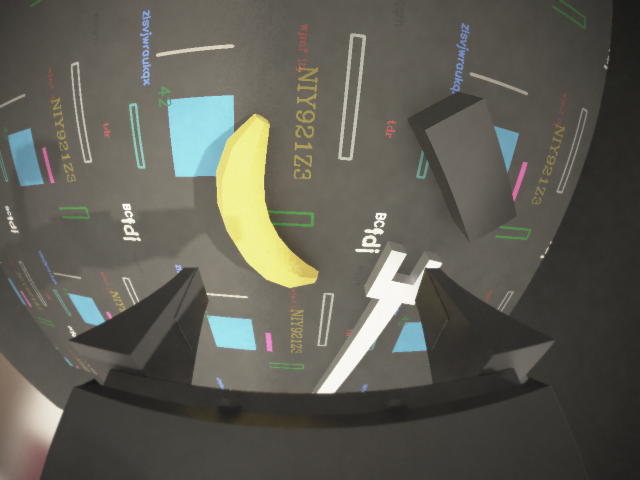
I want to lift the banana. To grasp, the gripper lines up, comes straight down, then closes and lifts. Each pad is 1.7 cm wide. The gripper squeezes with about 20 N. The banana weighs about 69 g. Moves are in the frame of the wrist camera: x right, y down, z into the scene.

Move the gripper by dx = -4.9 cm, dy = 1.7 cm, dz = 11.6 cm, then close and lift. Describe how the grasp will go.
A finger hits the banana on the way in.

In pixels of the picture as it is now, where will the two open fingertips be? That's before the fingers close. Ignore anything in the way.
(205, 280) and (303, 283)

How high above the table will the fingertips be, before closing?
1.7 cm

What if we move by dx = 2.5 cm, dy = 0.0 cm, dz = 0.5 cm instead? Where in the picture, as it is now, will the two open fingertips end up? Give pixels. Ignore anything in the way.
(271, 284) and (469, 280)

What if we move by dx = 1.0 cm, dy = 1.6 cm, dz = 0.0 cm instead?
(232, 329) and (442, 325)

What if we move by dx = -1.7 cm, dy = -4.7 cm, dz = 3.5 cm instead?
(200, 178) and (360, 176)

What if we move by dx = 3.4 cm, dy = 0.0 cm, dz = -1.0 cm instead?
(294, 292) and (509, 283)
